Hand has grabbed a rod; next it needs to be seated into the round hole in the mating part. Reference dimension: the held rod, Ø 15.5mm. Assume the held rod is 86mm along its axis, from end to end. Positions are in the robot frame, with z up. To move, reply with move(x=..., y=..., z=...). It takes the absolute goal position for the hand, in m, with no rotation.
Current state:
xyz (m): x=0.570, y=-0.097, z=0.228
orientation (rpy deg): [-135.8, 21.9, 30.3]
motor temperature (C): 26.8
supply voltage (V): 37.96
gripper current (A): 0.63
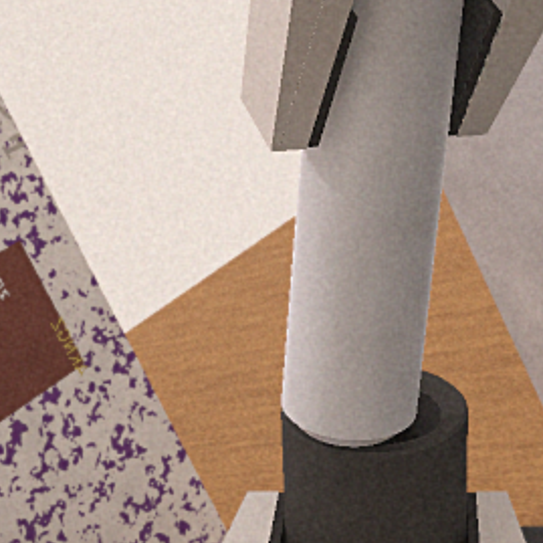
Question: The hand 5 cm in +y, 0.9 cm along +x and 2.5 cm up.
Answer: move(x=0.579, y=-0.047, z=0.253)
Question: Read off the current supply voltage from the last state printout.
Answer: 37.96 V
